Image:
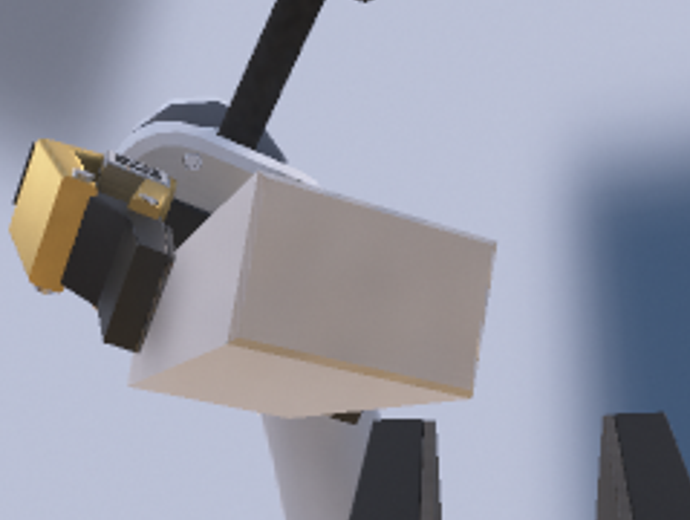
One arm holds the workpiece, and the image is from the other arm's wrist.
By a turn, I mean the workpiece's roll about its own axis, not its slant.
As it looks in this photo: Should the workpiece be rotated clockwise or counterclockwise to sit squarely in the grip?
Clockwise

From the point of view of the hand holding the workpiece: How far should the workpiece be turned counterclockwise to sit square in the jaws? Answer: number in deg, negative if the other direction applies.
7

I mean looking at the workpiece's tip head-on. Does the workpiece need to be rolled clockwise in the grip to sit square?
Yes

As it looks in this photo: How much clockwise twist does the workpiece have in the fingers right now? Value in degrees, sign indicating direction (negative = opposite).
-7

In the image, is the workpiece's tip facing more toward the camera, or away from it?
Toward
